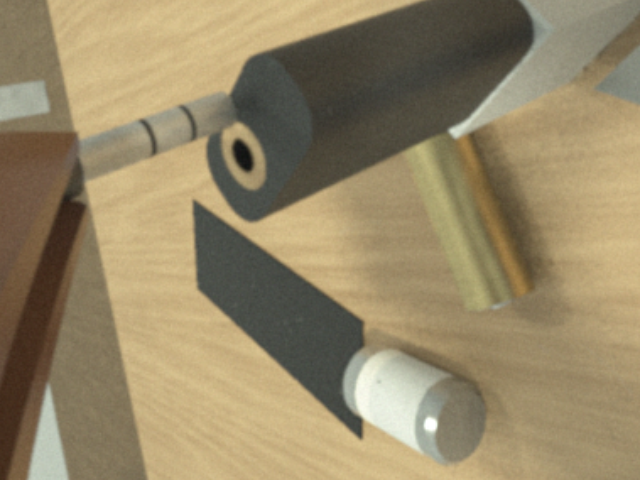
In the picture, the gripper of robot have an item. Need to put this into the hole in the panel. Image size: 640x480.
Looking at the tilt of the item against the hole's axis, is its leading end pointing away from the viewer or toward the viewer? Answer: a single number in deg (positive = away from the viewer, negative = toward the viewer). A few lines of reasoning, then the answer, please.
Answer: If it were straight, the item would be seen about 58° from end-on
It's seen about 58° from end-on
Its back end leans 58 - 58 = 0°
Final answer: 0

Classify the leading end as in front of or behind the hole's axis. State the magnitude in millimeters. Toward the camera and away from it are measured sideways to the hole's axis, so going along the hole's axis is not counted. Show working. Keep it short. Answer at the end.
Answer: Leading end at (229, 107), hole at (243, 155)
Gap along the axis ≈ 1.9 mm
Pushed straight in, it lands at (238, 104)
Its miss has a component of 14.3 px toward the viewer
Scale that way ≈ 3.06 px/mm
Offset = 14.3 / 3.06 = 4.7 mm
Final answer: In front, 4.7 mm

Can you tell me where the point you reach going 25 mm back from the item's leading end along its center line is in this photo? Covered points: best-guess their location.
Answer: (98, 155)

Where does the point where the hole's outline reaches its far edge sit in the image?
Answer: (233, 158)

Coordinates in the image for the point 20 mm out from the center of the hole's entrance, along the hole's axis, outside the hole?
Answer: (145, 196)

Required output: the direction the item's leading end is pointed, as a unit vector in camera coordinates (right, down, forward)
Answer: [0.78, -0.28, 0.56]

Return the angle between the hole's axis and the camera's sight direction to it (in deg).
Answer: 58°

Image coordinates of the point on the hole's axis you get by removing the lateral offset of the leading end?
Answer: (234, 159)
